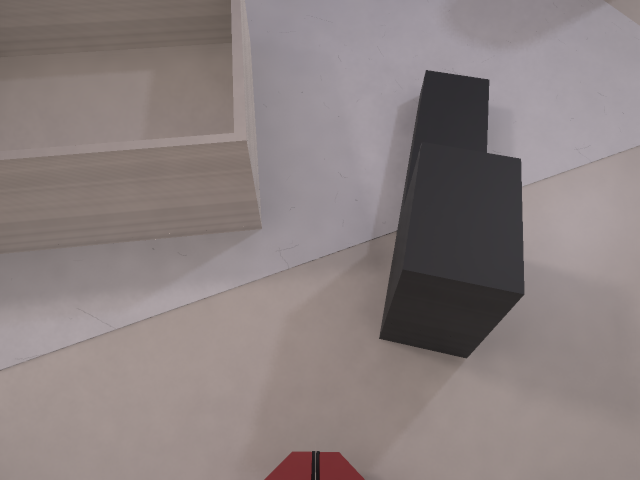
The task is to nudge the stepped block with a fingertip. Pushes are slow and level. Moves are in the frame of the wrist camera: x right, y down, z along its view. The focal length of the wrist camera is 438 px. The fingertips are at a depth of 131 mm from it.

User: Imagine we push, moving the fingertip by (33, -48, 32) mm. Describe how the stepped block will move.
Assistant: It slides along with almost no turn.
